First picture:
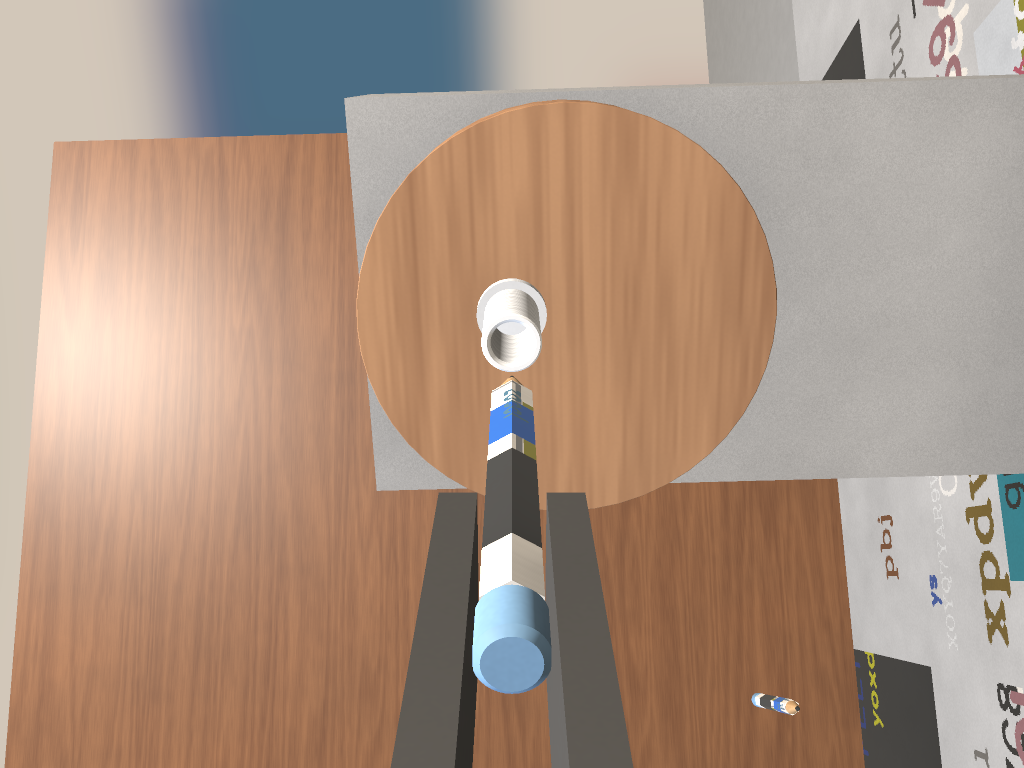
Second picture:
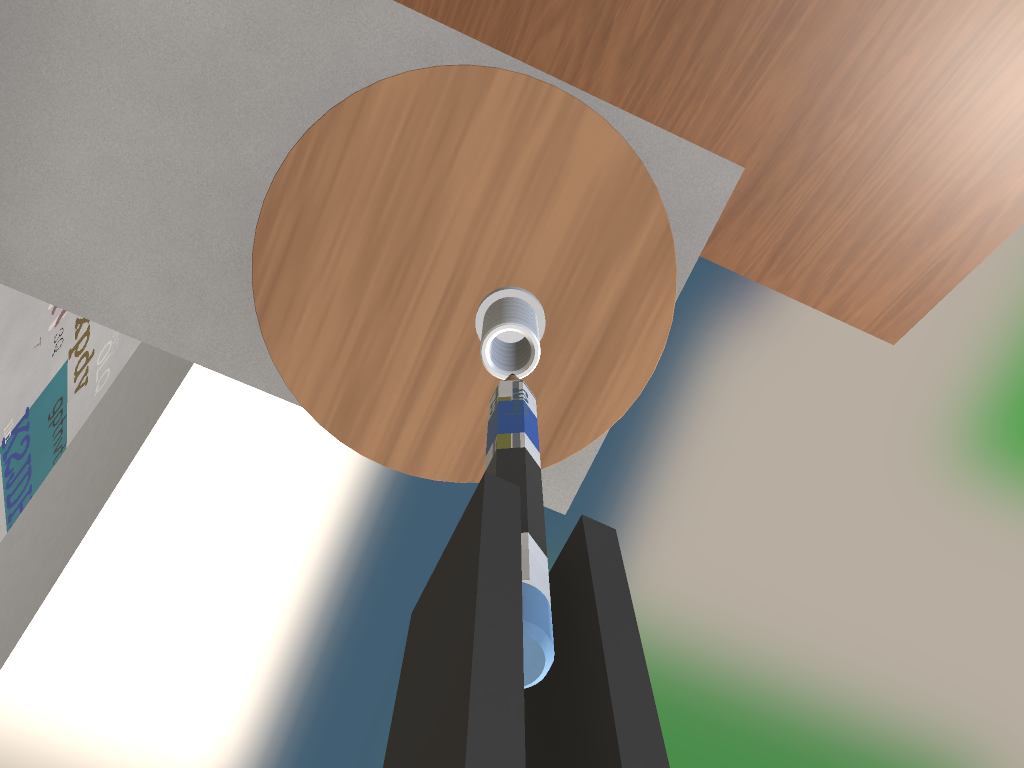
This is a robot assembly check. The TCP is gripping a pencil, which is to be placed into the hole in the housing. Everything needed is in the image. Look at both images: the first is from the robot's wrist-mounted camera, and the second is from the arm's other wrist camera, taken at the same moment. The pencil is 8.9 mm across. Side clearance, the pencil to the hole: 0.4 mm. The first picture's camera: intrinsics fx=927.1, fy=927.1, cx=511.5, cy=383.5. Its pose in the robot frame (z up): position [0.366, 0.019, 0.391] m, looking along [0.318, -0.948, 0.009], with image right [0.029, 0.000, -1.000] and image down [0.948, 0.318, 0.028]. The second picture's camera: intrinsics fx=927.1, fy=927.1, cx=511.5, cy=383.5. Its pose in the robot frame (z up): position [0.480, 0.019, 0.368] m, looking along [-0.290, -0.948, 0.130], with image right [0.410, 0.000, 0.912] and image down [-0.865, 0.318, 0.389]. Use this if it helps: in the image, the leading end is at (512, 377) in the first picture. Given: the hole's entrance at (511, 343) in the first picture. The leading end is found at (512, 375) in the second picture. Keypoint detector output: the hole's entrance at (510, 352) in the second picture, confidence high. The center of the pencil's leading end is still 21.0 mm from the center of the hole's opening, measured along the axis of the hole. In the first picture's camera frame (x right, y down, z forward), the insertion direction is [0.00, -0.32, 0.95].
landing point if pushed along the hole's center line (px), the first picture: (512, 349)
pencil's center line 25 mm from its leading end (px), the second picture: (512, 417)
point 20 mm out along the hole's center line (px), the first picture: (511, 370)
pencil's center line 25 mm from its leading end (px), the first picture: (512, 420)
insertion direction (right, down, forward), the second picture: [0.00, -0.32, 0.95]
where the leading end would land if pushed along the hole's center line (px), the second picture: (512, 347)
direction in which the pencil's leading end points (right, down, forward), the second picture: [0.00, -0.32, 0.95]
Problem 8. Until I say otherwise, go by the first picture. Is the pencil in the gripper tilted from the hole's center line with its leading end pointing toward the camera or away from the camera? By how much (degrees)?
0°
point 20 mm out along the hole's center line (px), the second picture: (510, 379)
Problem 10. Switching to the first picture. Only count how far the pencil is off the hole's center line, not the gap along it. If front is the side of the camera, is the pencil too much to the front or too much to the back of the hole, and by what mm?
Too much to the back, 1 mm.
